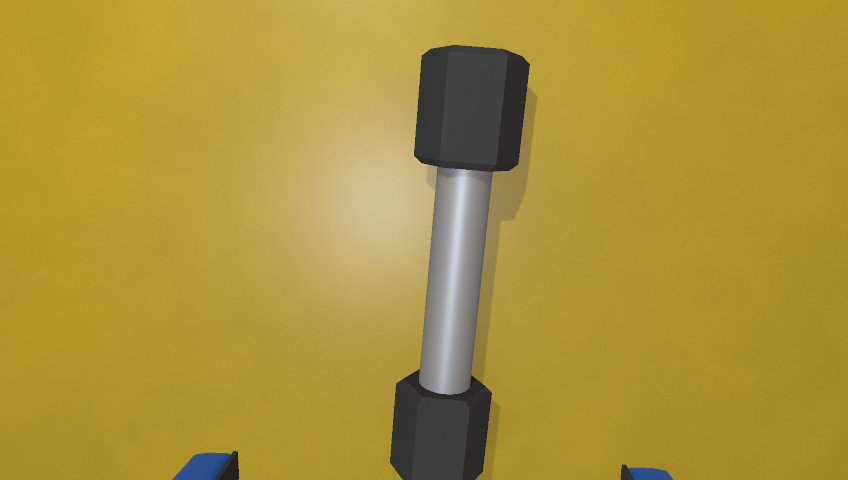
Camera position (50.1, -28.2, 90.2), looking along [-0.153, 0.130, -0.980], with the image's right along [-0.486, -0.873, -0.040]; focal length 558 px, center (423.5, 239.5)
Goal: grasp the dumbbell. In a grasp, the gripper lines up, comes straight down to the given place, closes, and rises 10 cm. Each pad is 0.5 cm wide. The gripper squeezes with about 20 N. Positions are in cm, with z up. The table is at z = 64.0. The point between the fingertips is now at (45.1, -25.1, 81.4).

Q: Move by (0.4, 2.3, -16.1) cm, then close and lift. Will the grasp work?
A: No

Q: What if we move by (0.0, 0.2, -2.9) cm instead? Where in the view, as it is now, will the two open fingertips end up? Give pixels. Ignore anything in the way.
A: (275, 395) and (571, 404)

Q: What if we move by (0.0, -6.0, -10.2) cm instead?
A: (493, 215) and (692, 218)

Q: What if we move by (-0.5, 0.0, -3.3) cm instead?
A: (301, 401) and (587, 410)

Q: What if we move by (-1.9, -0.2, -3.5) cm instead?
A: (337, 436) and (614, 446)

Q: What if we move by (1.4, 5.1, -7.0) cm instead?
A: (161, 362) and (377, 368)
